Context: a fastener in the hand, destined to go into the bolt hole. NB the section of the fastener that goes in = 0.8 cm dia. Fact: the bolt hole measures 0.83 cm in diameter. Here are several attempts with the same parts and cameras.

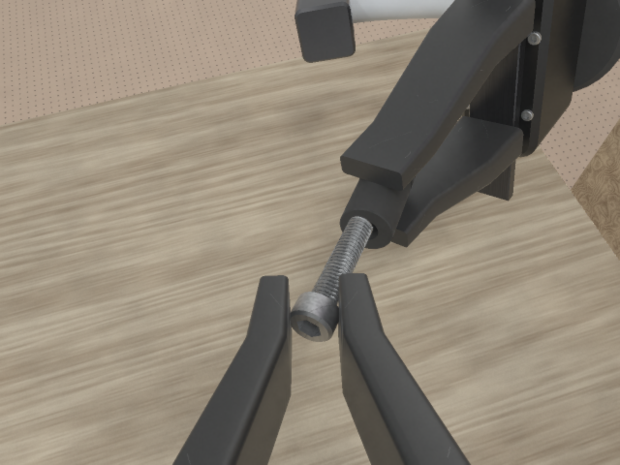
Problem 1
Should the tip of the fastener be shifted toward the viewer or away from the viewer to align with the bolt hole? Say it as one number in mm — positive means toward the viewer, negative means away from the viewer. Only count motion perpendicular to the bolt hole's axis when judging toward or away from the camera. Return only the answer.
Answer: -5.4

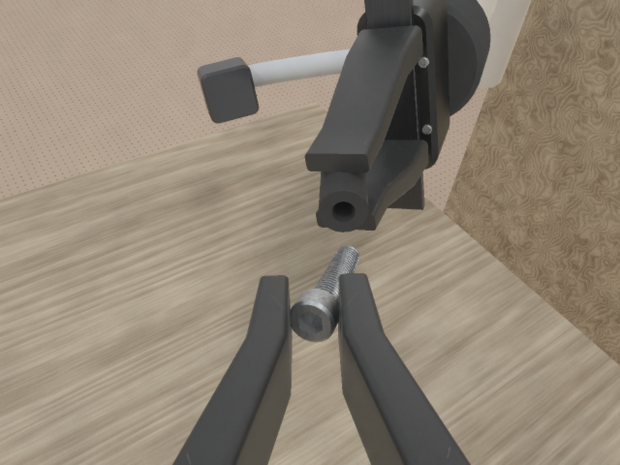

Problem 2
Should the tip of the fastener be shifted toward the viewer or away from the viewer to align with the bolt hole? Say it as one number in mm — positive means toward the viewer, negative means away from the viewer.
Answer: 4.0

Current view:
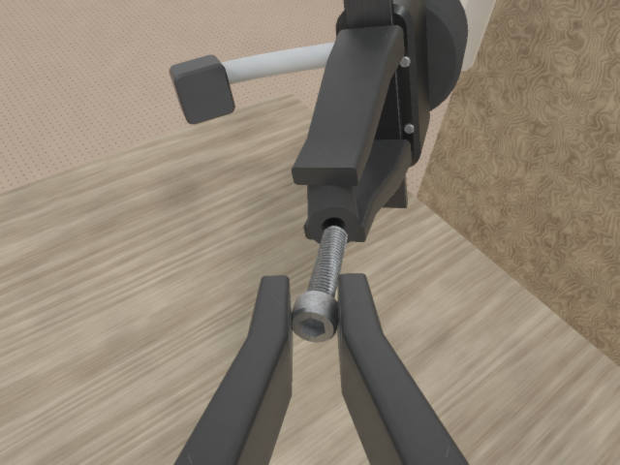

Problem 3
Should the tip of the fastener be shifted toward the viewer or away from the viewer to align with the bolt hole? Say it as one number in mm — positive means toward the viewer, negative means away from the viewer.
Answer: -5.7

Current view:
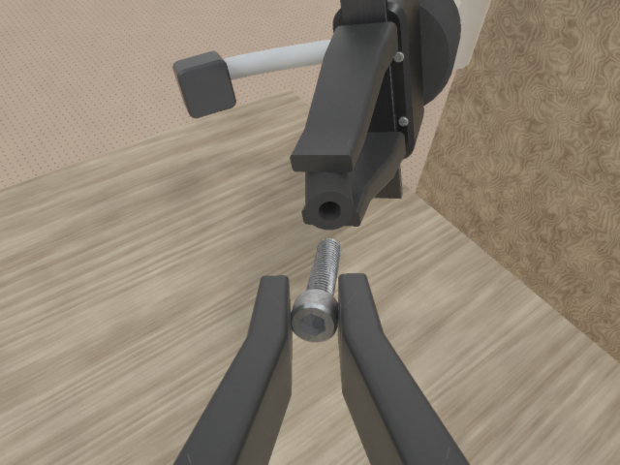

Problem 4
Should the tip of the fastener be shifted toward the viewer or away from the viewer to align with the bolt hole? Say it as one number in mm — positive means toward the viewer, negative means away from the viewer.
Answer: -2.8

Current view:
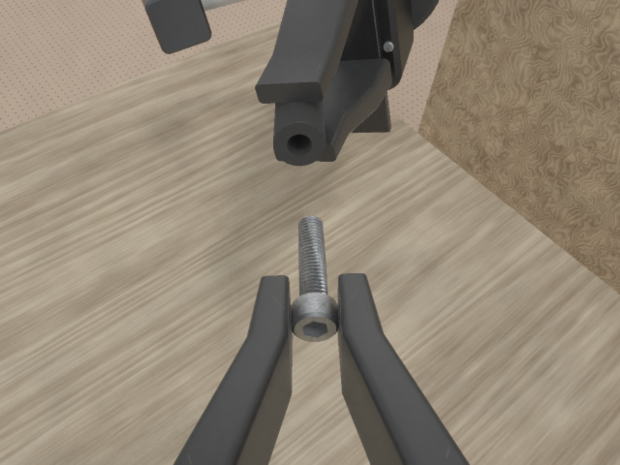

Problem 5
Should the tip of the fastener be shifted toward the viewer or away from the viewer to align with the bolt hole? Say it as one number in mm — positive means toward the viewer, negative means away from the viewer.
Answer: 12.0

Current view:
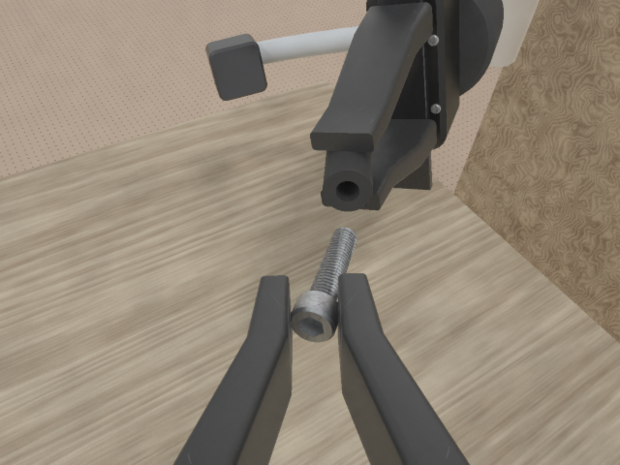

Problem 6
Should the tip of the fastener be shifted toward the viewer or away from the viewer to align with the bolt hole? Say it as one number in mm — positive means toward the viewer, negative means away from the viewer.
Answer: 2.0

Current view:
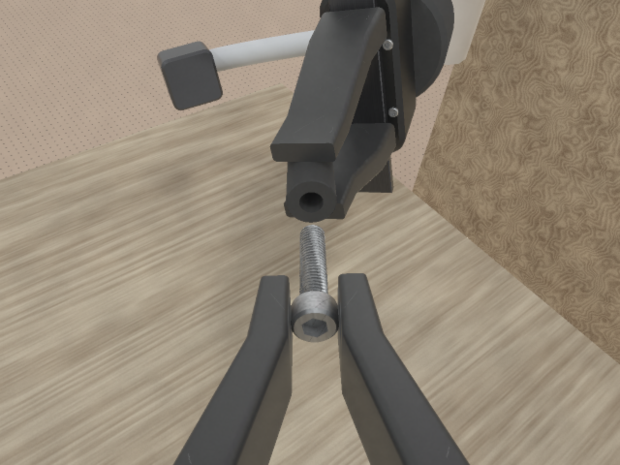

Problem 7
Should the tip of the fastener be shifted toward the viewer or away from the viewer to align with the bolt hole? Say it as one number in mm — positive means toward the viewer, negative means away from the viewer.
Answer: 0.0

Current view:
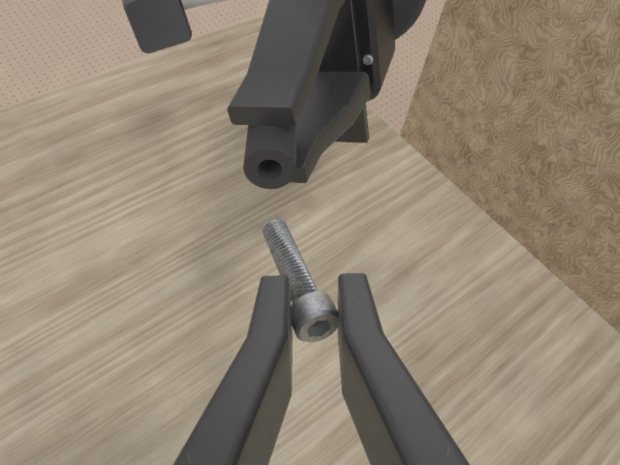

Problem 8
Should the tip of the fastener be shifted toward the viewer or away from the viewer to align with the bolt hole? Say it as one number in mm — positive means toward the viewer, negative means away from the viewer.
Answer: 4.6
